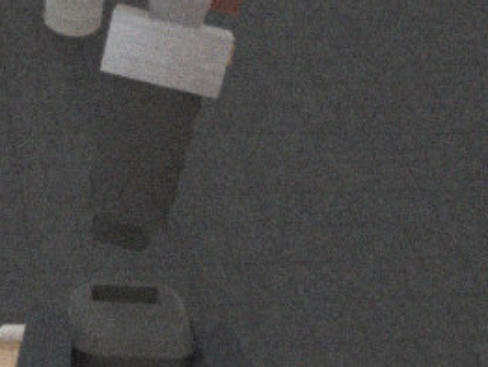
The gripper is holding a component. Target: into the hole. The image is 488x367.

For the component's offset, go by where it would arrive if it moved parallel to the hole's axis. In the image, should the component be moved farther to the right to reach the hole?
Yes

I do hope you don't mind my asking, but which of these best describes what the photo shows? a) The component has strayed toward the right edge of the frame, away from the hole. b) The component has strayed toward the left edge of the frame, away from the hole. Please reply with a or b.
b

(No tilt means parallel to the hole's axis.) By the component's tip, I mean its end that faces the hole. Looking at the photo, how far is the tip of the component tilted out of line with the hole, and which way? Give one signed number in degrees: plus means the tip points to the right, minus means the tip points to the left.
-9°

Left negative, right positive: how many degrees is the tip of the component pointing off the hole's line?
-9°

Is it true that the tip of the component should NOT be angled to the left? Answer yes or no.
yes

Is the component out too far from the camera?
Yes

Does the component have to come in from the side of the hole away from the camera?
Yes

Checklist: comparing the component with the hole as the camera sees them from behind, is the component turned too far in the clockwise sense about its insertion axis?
Yes

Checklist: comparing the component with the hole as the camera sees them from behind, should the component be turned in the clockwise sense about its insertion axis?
No
